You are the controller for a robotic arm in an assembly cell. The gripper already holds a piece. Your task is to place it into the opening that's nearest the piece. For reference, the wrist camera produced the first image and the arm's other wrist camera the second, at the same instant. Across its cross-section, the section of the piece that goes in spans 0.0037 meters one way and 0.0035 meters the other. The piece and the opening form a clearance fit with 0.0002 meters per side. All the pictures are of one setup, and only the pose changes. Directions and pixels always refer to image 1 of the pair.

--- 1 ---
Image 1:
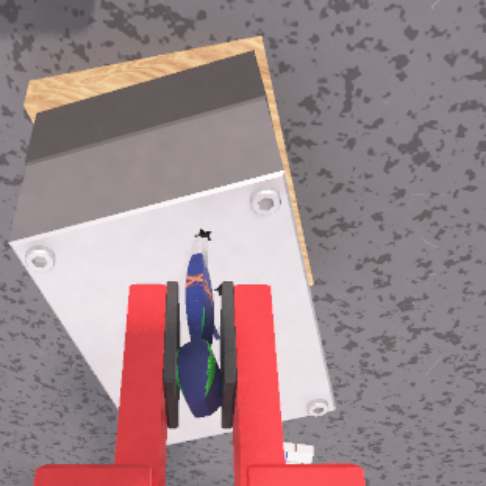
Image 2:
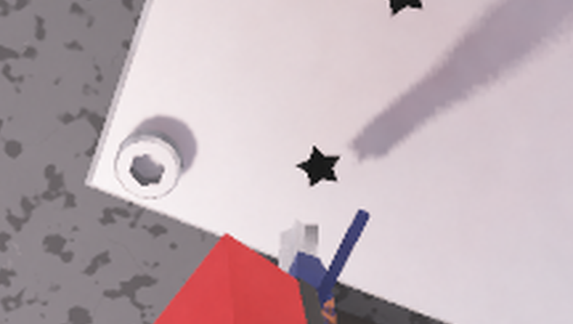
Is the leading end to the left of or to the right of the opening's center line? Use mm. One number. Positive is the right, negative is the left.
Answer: -1
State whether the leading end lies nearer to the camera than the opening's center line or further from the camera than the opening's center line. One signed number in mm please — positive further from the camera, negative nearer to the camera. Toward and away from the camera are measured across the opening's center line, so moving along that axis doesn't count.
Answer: -4
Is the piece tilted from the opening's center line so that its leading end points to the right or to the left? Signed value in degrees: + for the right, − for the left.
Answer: 3.2
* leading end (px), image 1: (200, 241)
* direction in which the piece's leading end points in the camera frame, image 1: [-0.01, -0.69, 0.73]

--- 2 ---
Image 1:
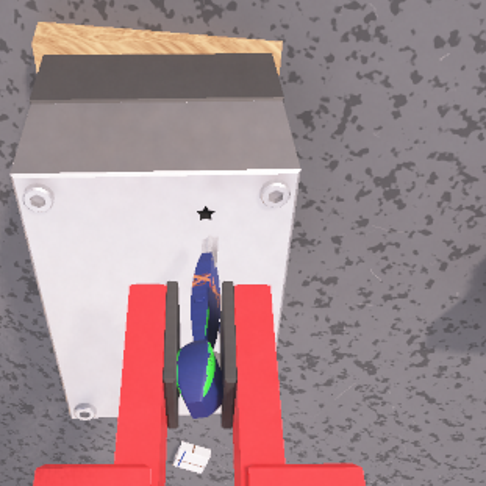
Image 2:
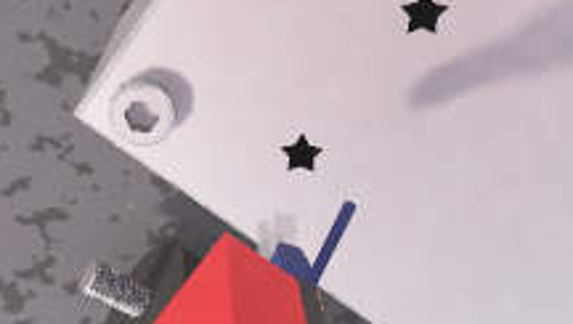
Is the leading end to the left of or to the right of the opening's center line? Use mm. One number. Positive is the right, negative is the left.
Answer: 1
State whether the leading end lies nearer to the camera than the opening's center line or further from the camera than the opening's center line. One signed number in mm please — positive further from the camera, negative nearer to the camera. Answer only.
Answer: -2
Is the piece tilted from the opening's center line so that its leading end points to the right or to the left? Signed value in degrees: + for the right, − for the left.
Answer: 5.8
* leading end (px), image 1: (211, 240)
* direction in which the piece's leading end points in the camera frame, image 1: [0.05, -0.70, 0.72]

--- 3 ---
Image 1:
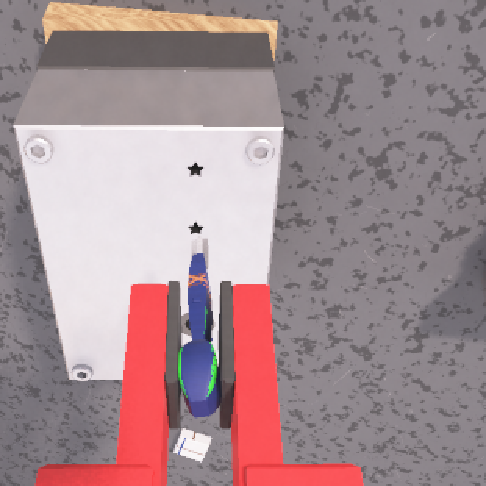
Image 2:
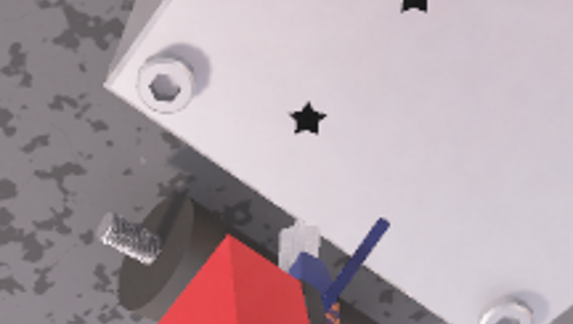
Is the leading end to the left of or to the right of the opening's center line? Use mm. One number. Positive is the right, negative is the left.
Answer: 1
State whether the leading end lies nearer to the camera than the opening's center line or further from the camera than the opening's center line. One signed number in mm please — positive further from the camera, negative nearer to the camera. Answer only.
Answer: 1
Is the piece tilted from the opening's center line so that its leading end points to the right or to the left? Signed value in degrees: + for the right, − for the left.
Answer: 0.0
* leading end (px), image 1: (200, 241)
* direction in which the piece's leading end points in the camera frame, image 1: [-0.01, -0.69, 0.73]

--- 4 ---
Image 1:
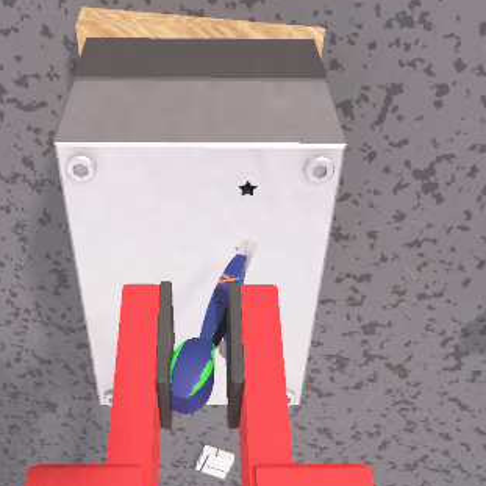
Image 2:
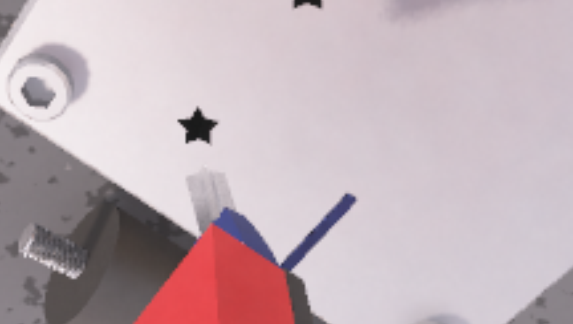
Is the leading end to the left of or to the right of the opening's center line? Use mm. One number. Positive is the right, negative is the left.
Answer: -1
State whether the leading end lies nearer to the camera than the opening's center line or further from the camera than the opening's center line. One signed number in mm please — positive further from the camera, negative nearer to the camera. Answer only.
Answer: 3
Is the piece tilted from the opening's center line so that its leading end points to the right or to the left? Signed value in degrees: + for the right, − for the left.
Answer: 18.4
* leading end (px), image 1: (250, 243)
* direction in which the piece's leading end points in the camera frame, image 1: [0.31, -0.66, 0.68]

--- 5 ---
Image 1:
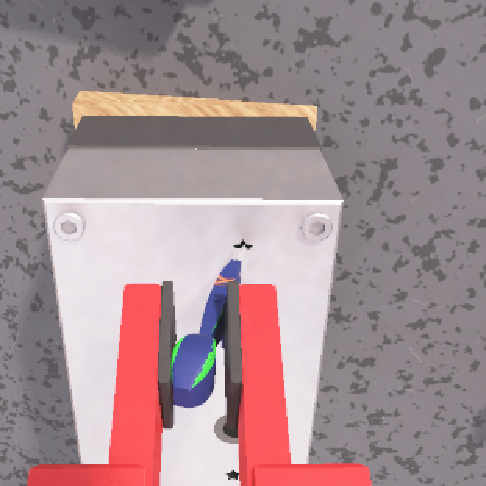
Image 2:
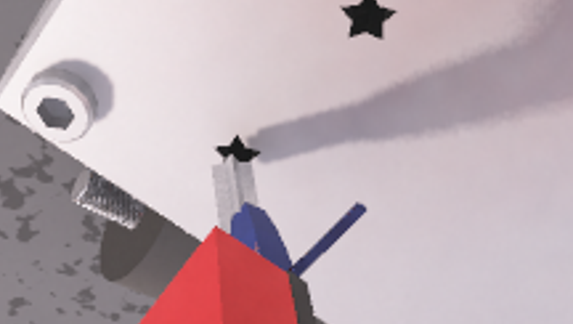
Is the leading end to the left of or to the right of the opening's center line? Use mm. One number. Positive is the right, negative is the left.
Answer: 0
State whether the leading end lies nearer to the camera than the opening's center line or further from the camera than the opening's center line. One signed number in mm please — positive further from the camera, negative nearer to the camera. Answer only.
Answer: 0
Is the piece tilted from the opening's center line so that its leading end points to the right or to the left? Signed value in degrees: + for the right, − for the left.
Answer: 16.7
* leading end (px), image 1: (243, 251)
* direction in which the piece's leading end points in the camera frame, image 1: [0.27, -0.59, 0.76]
